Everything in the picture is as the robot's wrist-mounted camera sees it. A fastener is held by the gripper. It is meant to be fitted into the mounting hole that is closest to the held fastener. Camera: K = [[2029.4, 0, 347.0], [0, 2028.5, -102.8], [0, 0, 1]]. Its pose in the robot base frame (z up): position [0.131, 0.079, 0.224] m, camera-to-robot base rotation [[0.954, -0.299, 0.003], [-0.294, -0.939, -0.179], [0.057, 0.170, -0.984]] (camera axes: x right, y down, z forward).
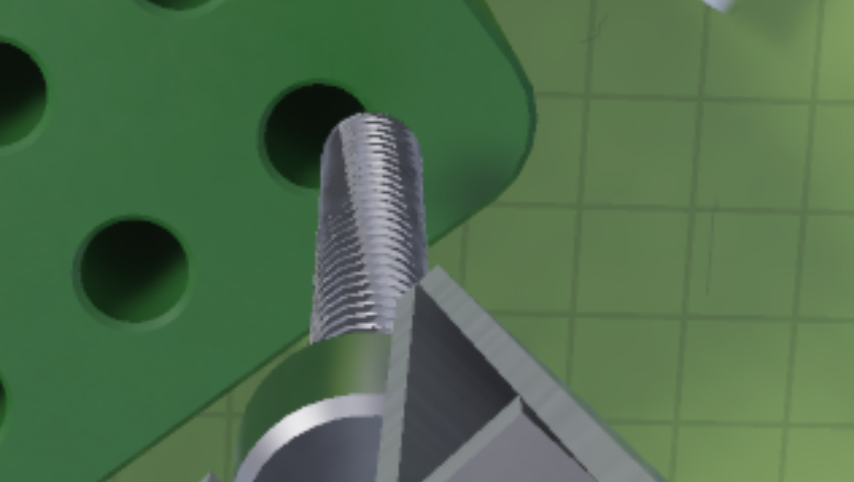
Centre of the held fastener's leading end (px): (372, 156)
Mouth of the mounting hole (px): (319, 138)
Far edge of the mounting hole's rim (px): (329, 190)
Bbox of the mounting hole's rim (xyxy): [264, 85, 374, 191]
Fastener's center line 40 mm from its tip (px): (370, 403)
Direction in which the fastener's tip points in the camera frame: [0.01, -0.25, 0.97]
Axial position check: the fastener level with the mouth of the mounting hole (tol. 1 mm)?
No
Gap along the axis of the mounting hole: 11 mm
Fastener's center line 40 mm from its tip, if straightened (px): (418, 354)
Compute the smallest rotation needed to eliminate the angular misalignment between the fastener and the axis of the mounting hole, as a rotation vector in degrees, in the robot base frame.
[-3, 5, 0]
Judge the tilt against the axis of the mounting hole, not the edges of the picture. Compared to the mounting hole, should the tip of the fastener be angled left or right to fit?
Left.
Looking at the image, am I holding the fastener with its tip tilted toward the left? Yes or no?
No
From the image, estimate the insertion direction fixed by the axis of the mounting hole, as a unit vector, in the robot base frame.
[0.00, 0.00, -1.00]
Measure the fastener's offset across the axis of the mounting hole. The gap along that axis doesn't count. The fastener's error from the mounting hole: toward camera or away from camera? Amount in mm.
Toward camera, 1 mm.
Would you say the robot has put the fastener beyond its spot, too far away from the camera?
No
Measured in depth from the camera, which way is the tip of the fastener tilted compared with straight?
Toward the camera
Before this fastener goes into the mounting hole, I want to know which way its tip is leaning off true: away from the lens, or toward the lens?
Toward the lens
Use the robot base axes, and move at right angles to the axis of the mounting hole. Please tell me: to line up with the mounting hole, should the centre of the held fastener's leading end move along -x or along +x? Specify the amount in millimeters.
-x, 4 mm
